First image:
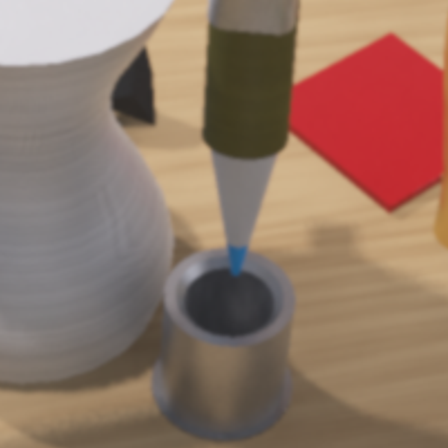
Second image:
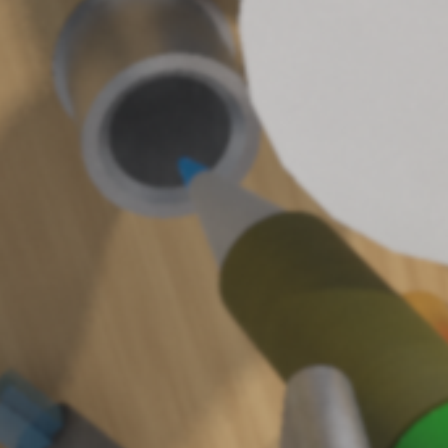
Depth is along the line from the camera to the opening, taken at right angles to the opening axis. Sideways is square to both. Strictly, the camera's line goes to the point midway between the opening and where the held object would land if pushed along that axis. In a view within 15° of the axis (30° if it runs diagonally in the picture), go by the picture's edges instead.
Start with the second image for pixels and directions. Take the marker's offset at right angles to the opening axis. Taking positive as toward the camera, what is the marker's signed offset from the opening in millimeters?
-1 mm

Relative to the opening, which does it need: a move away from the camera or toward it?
toward

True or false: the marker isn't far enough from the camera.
False

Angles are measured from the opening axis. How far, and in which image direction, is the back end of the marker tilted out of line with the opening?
12° to the right
